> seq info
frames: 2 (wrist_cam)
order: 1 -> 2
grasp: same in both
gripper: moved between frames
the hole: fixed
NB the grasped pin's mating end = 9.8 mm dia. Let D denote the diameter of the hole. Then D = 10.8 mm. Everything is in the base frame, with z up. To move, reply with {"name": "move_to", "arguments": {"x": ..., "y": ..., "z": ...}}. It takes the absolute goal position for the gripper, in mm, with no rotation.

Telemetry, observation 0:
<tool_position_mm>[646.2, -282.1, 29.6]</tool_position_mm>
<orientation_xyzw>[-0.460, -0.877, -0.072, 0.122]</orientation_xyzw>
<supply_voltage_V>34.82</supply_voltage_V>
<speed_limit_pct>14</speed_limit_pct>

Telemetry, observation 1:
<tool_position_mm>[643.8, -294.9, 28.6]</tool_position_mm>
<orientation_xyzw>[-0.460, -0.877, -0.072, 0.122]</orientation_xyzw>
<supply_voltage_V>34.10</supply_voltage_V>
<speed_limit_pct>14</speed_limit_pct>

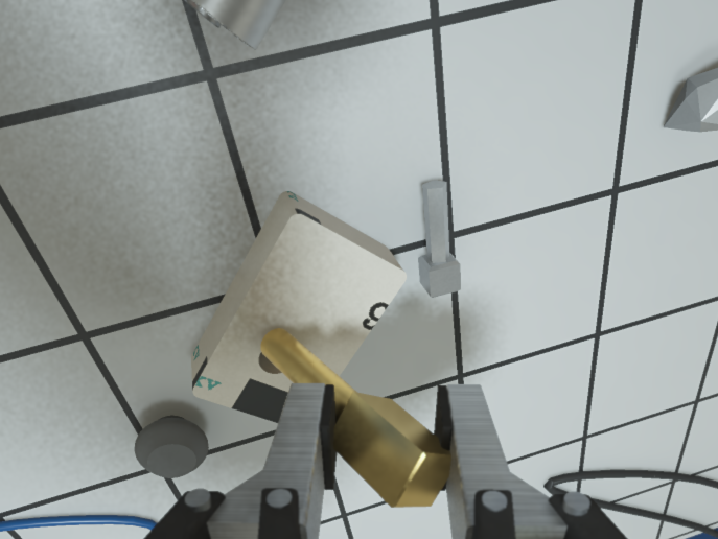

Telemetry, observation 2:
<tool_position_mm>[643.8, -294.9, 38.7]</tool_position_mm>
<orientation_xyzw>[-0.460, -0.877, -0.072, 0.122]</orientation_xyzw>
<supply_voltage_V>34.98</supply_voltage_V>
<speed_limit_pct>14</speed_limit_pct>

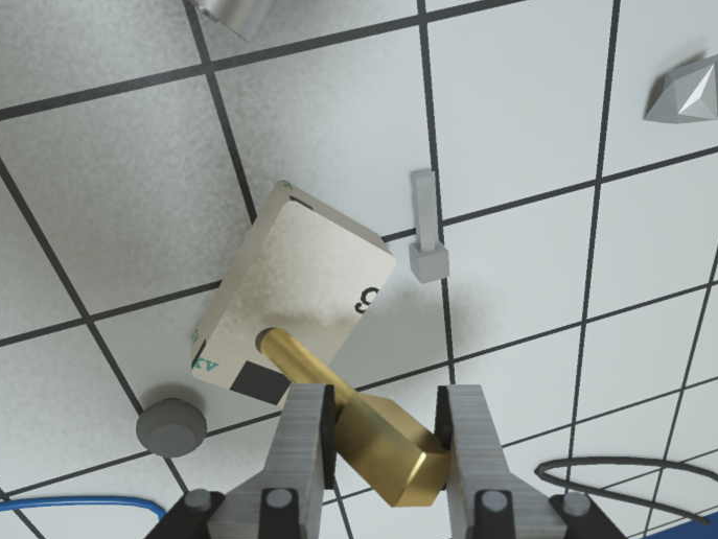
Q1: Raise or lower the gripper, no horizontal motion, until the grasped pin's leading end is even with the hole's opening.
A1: {"name": "move_to", "arguments": {"x": 643.8, "y": -294.9, "z": 25.6}}
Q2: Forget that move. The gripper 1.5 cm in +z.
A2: {"name": "move_to", "arguments": {"x": 643.8, "y": -294.9, "z": 53.7}}
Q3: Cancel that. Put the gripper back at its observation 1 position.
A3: {"name": "move_to", "arguments": {"x": 643.8, "y": -294.9, "z": 28.6}}
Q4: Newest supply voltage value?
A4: 34.98 V
